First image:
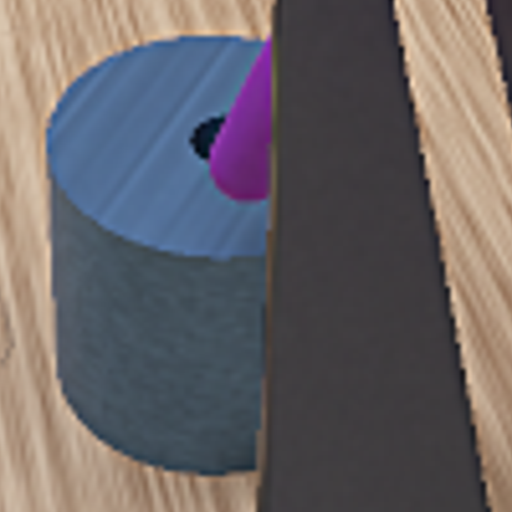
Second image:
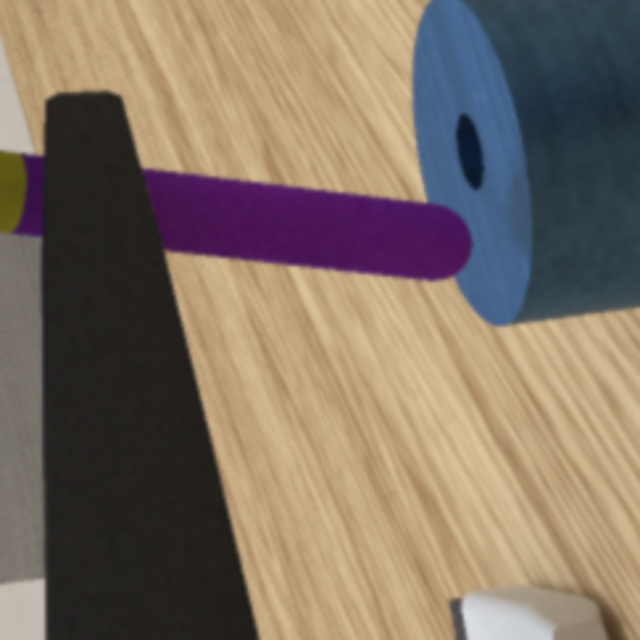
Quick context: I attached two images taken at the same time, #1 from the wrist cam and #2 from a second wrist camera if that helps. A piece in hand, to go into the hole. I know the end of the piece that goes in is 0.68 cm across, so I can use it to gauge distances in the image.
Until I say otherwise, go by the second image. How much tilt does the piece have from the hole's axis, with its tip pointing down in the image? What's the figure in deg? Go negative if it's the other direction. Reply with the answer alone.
12.9
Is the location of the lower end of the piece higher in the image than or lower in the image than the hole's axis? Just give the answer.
Lower
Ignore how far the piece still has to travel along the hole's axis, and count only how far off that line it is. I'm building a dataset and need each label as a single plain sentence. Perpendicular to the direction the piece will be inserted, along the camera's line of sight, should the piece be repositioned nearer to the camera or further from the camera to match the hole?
It should be repositioned further from the camera.
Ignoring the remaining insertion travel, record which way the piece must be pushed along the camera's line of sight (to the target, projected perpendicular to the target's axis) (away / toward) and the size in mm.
Away, 7.6 mm
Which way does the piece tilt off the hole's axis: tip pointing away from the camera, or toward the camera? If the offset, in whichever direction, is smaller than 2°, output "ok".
Away
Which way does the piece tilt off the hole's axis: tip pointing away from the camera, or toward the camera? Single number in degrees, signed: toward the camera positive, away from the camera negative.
-14.5
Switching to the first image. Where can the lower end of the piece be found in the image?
[234, 189]
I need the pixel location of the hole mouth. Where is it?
[230, 141]
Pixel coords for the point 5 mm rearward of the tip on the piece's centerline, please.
[256, 148]
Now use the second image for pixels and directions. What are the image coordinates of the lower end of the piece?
[465, 246]
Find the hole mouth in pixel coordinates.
[469, 151]
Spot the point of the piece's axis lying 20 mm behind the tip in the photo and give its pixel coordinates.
[258, 221]
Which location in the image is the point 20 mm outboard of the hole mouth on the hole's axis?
[258, 179]
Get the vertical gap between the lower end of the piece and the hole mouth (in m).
0.0043
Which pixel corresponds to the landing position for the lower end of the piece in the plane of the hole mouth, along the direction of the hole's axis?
[513, 239]
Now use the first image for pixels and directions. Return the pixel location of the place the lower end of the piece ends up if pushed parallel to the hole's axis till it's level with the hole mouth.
[232, 226]
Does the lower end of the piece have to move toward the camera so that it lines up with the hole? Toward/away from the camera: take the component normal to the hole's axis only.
No
